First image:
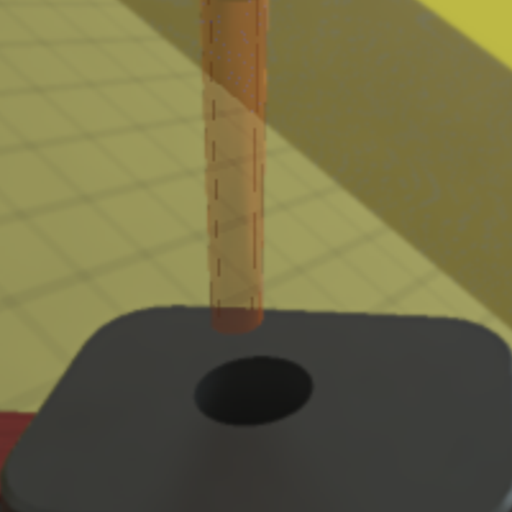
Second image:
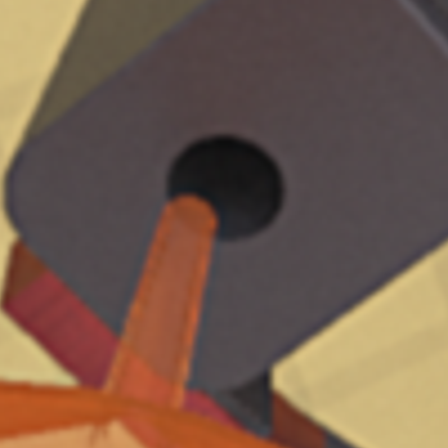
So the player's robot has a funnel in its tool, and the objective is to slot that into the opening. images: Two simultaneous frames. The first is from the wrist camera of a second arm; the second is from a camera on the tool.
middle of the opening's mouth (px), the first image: (254, 389)
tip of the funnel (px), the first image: (236, 321)
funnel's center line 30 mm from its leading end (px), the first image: (234, 21)
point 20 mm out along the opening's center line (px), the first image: (253, 194)
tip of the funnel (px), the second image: (188, 220)
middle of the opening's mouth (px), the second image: (225, 188)
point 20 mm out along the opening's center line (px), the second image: (199, 305)
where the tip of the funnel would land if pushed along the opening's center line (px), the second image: (196, 188)
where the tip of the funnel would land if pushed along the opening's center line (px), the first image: (236, 377)
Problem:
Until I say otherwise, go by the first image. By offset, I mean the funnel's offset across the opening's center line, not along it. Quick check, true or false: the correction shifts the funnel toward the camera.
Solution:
True
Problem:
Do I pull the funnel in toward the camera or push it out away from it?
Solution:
Pull it in toward the camera, 2.2 mm.
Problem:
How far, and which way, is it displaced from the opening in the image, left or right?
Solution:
1.6 mm left
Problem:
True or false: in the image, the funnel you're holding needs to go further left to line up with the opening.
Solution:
False
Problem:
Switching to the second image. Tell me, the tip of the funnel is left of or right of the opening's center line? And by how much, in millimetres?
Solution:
left, 2.6 mm
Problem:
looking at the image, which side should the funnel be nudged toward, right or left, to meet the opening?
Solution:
right
